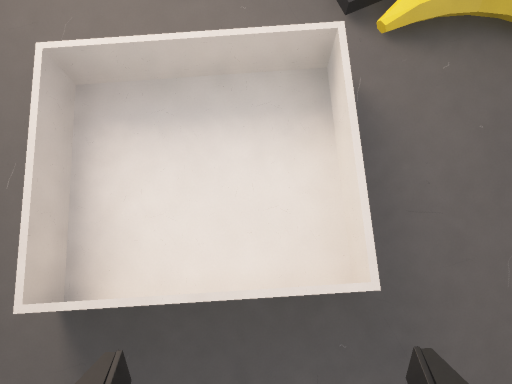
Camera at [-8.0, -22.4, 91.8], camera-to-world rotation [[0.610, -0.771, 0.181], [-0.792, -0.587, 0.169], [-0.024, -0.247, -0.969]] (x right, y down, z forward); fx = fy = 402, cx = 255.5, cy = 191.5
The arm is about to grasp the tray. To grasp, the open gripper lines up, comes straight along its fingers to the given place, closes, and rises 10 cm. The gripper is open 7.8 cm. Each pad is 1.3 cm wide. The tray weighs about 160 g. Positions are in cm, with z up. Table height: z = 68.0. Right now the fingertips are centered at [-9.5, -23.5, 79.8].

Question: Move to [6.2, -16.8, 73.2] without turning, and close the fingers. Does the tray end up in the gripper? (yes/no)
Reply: no

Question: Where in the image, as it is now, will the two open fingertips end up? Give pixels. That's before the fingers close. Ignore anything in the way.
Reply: [271, 13] and [418, 9]

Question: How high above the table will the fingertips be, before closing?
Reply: 5.2 cm

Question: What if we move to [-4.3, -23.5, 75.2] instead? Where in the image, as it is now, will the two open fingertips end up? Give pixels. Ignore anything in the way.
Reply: [248, 239] and [438, 236]

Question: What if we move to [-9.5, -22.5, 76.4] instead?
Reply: [138, 330] and [352, 328]
